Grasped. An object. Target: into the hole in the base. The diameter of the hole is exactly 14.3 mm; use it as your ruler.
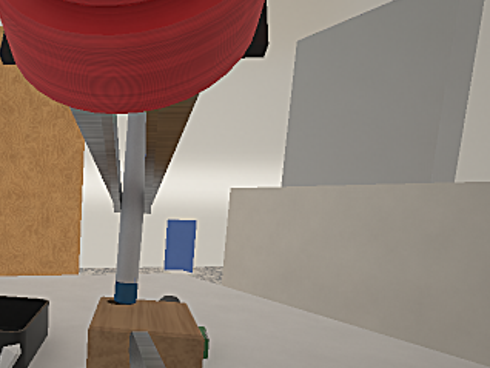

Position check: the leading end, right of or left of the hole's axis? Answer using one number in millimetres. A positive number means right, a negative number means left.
4.0

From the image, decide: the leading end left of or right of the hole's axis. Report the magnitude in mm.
4.0 mm right

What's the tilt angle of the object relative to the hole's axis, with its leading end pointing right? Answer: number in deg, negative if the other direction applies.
-1

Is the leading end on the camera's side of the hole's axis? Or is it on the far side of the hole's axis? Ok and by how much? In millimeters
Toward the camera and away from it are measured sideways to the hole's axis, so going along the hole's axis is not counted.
Hard to tell from this view: somewhere between 12.0 mm to the camera's side and 6.0 mm to the far side. I'd look again from closer, or from another side.
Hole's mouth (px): (118, 302)
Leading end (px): (125, 302)
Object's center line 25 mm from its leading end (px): (128, 262)
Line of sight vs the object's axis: 77°

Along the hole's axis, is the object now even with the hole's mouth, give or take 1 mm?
Yes
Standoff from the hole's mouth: 0.3 mm
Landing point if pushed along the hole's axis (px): (125, 302)
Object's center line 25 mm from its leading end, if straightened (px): (127, 262)
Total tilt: 1°
